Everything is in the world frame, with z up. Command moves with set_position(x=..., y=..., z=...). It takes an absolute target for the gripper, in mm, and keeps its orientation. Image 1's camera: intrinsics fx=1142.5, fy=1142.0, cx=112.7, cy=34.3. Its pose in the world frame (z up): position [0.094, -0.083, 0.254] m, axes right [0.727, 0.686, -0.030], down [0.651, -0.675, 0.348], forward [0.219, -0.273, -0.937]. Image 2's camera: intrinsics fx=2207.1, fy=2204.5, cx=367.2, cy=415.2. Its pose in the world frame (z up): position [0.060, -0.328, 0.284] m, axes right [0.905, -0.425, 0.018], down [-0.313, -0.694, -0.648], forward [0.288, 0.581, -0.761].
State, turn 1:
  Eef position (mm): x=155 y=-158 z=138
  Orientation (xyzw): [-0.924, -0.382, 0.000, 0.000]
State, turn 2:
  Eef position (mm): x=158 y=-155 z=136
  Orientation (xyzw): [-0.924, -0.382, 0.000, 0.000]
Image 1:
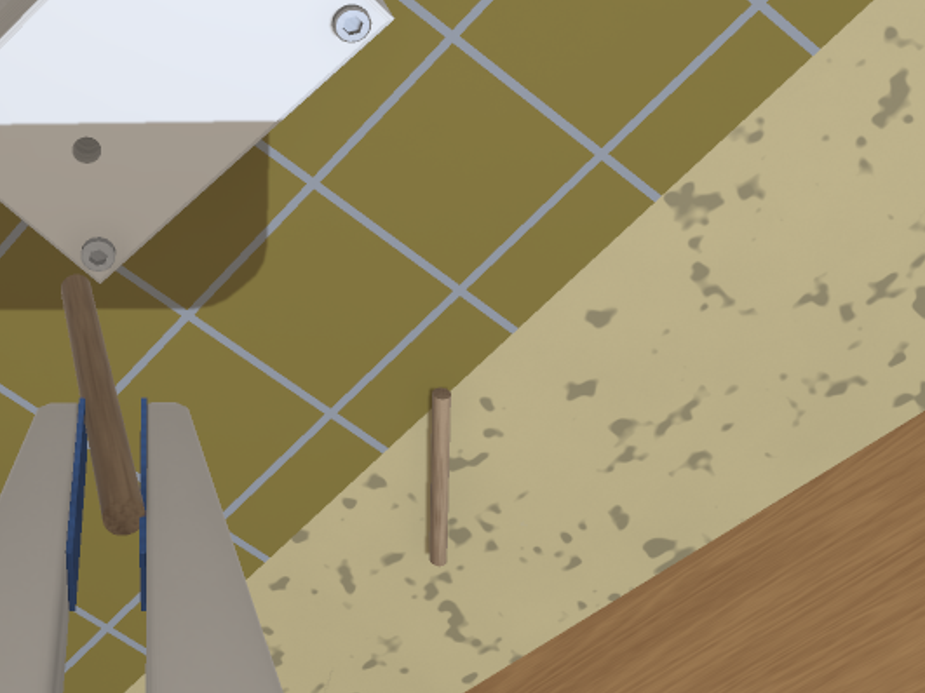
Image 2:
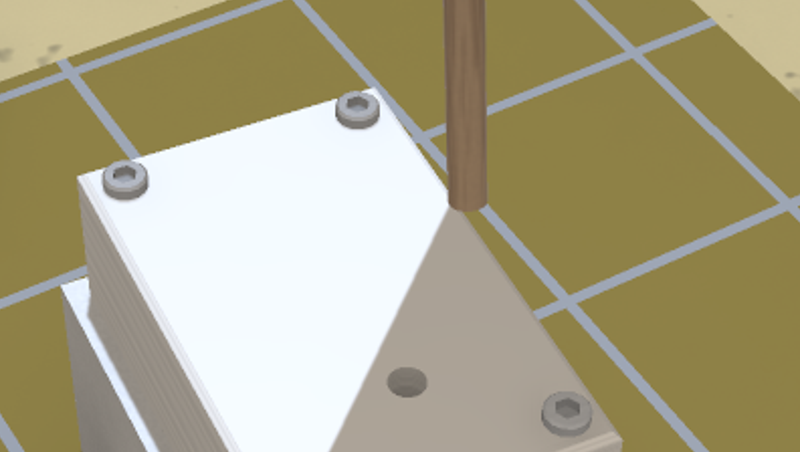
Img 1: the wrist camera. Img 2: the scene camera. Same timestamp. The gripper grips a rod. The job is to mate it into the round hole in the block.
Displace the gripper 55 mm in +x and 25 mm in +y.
set_position(x=213, y=-130, z=136)

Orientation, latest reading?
[-0.924, -0.382, 0.000, 0.000]

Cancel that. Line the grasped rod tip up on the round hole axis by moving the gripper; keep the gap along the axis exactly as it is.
set_position(x=154, y=-150, z=136)
